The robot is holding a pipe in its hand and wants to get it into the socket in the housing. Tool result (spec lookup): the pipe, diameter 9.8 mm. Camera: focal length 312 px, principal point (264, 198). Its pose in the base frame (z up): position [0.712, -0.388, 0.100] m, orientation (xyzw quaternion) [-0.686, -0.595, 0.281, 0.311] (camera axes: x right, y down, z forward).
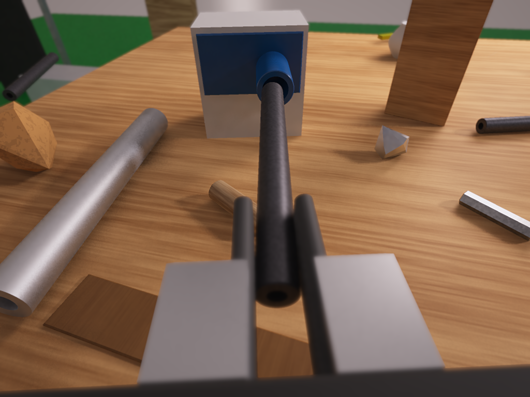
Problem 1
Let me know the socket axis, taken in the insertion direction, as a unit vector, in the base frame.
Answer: [-0.99, 0.10, 0.00]

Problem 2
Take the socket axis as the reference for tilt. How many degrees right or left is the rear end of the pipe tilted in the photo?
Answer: 2° left.

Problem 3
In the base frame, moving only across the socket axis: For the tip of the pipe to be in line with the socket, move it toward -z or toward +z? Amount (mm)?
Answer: -z, 1.7 mm

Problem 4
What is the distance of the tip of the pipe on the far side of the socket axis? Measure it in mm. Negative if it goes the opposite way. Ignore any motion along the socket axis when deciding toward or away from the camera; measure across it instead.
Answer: -1.9

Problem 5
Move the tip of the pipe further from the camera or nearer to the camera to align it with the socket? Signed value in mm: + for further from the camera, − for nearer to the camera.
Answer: 1.9

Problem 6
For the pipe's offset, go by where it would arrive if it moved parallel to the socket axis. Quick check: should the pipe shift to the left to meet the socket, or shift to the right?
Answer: It should shift to the right.

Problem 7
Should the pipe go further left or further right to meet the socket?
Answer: right

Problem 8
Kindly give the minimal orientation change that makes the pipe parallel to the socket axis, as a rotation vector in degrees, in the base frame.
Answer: [0, -1, 2]
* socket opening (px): (275, 89)
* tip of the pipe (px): (272, 92)
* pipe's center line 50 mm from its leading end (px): (273, 153)
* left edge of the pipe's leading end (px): (261, 94)
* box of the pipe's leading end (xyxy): [261, 82, 282, 103]
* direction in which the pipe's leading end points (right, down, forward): [0.01, -0.66, 0.75]
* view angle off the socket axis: 21°
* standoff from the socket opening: 7.8 mm
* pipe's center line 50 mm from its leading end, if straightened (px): (279, 151)
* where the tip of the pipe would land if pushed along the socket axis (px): (271, 86)
